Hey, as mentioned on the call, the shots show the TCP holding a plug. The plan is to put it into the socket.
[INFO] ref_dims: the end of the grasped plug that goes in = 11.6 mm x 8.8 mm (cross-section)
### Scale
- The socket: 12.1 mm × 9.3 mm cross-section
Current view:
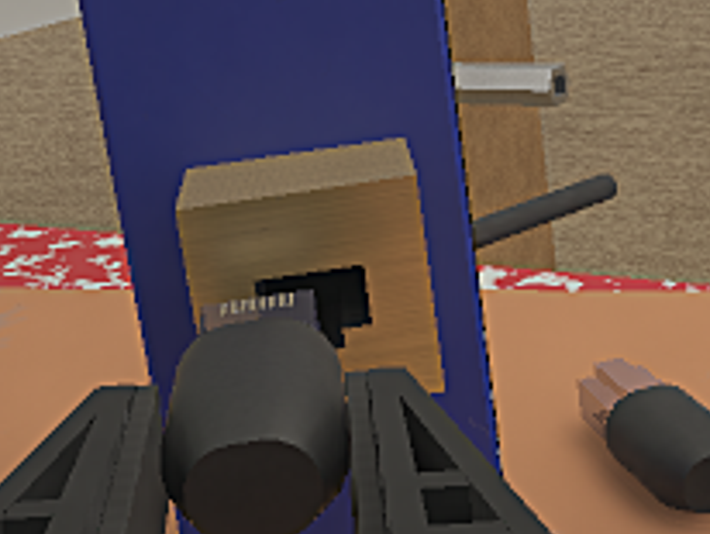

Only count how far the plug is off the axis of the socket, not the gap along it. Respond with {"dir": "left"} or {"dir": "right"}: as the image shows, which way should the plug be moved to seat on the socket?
{"dir": "right"}

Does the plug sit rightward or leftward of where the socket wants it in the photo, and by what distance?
Leftward, 5.4 mm
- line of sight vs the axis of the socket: 20 deg
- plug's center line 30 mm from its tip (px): (255, 450)
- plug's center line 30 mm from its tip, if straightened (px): (255, 450)
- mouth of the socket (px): (313, 303)
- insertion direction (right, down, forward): [-0.10, -0.24, 0.97]
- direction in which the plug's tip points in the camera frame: [-0.10, -0.24, 0.97]
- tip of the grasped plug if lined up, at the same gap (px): (314, 323)
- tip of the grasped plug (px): (262, 326)
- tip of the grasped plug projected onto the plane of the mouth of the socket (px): (263, 305)
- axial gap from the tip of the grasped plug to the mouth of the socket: 6.4 mm
